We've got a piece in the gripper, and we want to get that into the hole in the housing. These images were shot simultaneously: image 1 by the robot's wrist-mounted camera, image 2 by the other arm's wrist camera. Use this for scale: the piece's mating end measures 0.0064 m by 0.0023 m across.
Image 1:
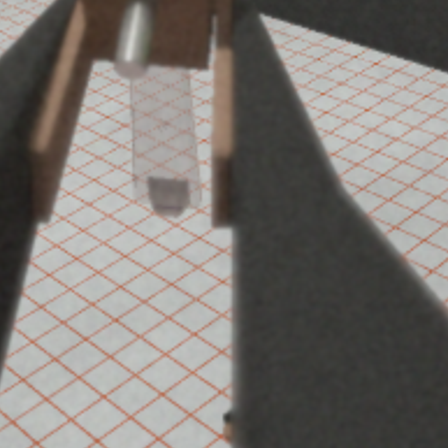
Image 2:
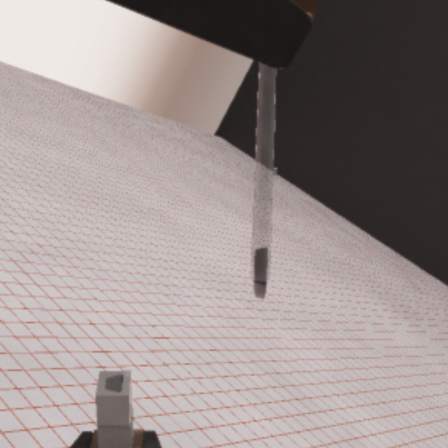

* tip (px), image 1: [169, 212]
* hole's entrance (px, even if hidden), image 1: [269, 419]
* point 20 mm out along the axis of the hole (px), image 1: [257, 359]
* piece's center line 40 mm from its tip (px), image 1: [158, 57]
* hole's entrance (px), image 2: [113, 382]
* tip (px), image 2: [259, 293]
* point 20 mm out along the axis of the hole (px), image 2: [108, 275]
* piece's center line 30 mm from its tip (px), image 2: [265, 128]
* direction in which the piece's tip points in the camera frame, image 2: [0.06, 0.86, 0.50]
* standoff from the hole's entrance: 12 mm
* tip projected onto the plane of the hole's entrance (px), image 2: [257, 350]
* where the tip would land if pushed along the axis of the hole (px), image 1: [178, 248]
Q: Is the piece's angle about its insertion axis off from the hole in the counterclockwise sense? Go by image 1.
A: No.
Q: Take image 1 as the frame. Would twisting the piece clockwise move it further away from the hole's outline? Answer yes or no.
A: Yes
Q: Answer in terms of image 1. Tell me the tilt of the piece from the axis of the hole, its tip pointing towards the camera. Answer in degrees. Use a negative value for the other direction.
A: -2
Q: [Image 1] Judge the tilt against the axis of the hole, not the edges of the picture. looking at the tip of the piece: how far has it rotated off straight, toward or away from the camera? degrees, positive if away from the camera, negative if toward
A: +2°
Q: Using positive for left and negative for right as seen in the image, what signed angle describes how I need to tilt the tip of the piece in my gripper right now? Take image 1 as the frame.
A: -6°
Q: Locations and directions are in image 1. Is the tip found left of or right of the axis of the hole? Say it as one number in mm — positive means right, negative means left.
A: -7
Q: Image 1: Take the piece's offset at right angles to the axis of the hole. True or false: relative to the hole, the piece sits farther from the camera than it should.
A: True
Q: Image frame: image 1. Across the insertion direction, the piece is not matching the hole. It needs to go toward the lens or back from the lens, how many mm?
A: Toward the lens, 29 mm.
